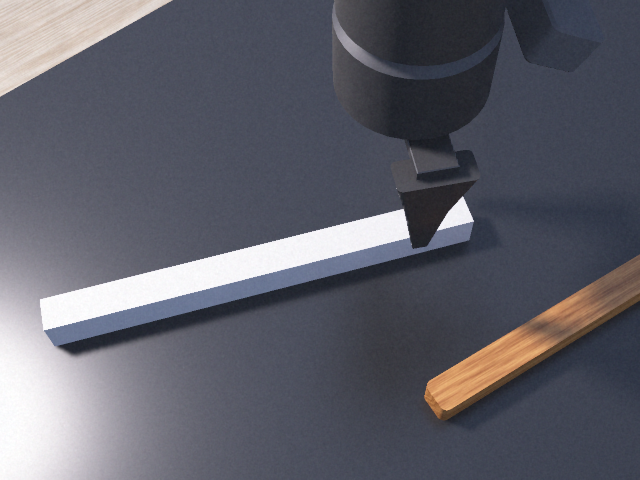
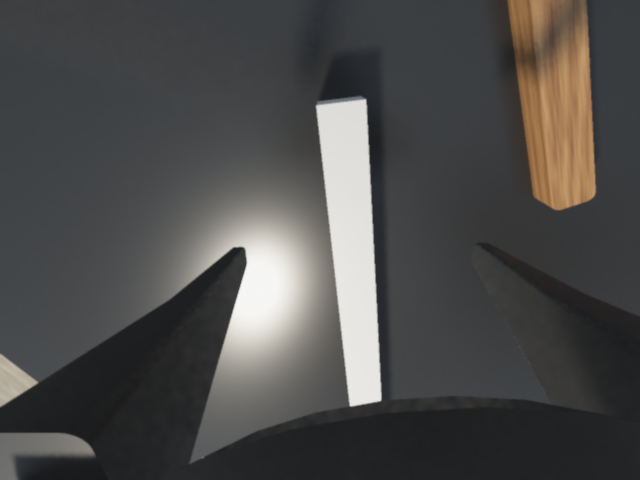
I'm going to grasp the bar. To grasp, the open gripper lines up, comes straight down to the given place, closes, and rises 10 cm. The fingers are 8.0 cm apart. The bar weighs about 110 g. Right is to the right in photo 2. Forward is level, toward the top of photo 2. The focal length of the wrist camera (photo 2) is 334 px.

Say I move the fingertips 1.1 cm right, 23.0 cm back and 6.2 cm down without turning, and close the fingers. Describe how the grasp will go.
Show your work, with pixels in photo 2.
Open fingertips: (302, 460) and (399, 460)
Their height above the table: 0.7 cm
Way in: clear.
Between the pads: nothing. They close 0.9 cm to the side of it.
Answer: The fingers miss it, and close on air.

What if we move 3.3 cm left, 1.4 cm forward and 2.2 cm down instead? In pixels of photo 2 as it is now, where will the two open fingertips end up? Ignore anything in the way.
(173, 196) and (374, 192)

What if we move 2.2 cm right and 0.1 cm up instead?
(308, 257) and (538, 253)
